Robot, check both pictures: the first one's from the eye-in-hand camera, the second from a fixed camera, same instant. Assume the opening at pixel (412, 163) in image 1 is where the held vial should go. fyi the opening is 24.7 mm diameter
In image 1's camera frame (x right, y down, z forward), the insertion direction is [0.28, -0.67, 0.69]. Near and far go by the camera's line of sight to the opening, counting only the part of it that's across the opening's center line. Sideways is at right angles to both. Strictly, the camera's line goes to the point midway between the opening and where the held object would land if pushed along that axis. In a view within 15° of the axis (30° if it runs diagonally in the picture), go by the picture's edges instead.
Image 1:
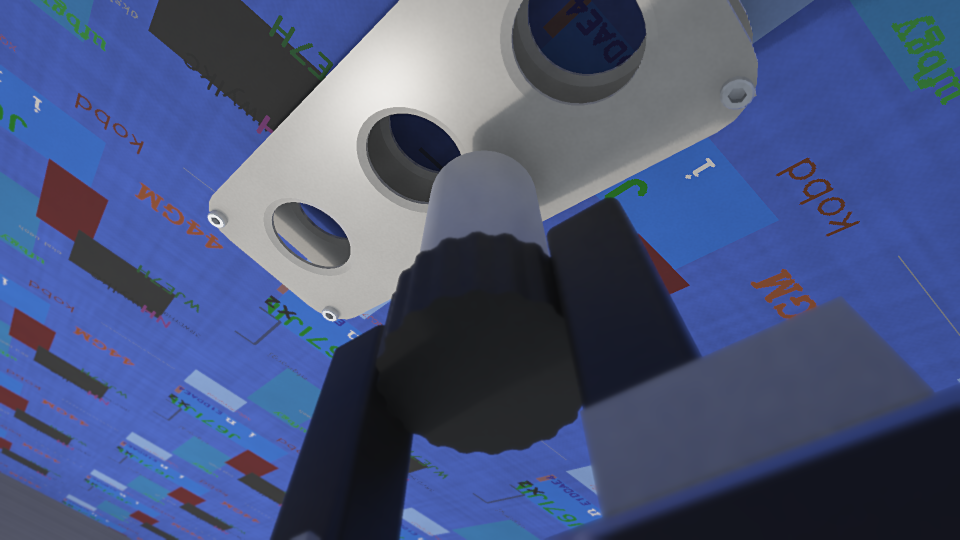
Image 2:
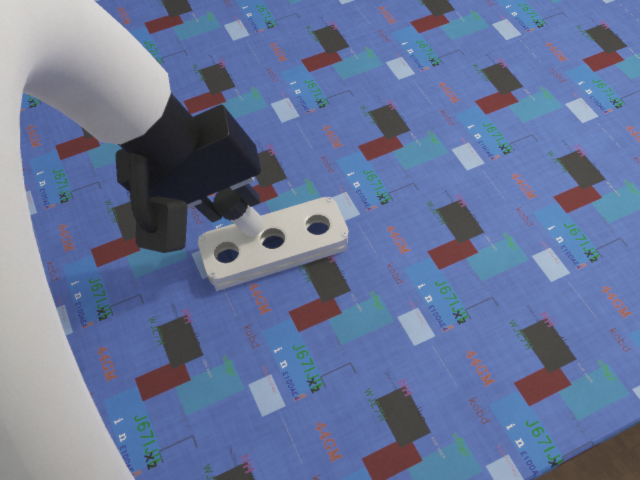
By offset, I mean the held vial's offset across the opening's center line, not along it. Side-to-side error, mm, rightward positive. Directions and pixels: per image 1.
17.9 mm

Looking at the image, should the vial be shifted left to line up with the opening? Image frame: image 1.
Yes

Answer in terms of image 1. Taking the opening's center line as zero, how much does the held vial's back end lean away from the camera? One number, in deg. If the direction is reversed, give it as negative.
-18

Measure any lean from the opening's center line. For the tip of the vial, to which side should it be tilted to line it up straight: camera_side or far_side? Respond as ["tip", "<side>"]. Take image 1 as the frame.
["tip", "camera_side"]

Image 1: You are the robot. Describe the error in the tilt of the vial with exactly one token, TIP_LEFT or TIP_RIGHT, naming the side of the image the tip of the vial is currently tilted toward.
TIP_LEFT

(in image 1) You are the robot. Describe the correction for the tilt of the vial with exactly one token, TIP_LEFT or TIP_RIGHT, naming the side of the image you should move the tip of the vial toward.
TIP_RIGHT
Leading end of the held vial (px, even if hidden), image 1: [483, 199]
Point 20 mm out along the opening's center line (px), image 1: [378, 214]
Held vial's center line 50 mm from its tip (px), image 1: [485, 346]
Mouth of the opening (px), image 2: [272, 237]
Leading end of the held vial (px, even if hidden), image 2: [254, 226]
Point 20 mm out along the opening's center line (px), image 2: [270, 226]
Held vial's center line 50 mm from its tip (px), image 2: [230, 202]
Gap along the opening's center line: 7.9 mm
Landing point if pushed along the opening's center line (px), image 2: [255, 230]
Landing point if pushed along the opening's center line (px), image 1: [492, 179]

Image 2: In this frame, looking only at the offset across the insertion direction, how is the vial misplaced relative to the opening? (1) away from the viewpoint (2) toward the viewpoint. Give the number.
1

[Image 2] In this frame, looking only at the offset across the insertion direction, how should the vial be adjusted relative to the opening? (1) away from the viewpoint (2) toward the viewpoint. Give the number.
2
